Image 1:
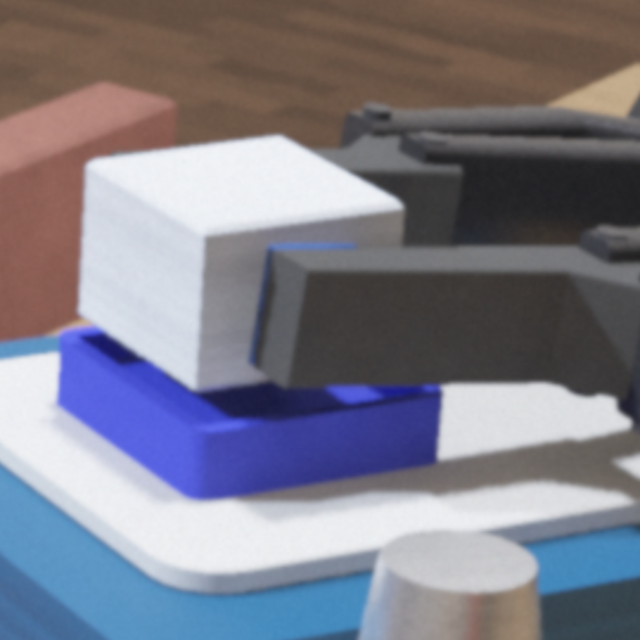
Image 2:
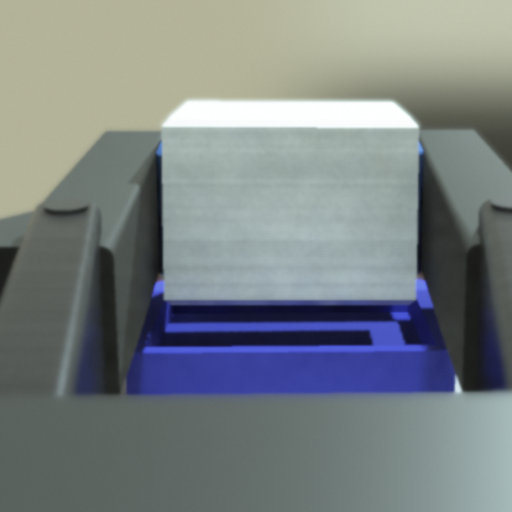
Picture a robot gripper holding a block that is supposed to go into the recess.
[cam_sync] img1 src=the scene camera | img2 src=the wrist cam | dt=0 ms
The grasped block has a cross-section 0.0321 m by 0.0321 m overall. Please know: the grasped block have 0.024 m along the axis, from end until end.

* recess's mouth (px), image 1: (249,362)
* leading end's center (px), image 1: (234,340)
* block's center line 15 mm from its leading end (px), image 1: (240,239)
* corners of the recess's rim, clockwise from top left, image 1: (75,335), (291,305), (428,390), (205,424)
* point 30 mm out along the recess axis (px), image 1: (265,160)
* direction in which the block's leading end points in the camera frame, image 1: [-0.05, 0.96, 0.28]
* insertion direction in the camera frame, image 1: [-0.06, 0.96, 0.28]
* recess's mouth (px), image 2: (290,311)
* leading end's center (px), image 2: (290,280)
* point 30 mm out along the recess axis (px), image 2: (289,93)
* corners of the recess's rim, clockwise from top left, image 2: (171,283), (409,282), (436,345), (144,347)
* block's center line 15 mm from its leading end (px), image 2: (290,173)
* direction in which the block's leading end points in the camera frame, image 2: [0.00, 0.99, 0.16]
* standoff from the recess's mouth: 3.8 mm
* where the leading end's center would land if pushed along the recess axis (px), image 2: (290,306)
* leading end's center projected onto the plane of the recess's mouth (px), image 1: (232,365)
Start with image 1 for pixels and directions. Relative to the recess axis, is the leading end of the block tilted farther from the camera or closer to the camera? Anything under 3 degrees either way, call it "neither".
neither
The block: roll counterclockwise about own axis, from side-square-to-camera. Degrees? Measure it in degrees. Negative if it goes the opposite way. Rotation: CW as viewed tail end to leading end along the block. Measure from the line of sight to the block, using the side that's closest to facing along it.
32
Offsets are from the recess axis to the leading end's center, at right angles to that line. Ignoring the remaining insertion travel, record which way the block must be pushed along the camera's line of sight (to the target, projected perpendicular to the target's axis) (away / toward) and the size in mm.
Away, 1.6 mm
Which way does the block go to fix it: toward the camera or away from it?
Away from the camera, 1.6 mm.
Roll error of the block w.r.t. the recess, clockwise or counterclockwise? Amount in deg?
0 degrees
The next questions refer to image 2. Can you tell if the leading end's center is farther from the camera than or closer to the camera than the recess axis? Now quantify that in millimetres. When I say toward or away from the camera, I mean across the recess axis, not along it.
2.9 mm farther
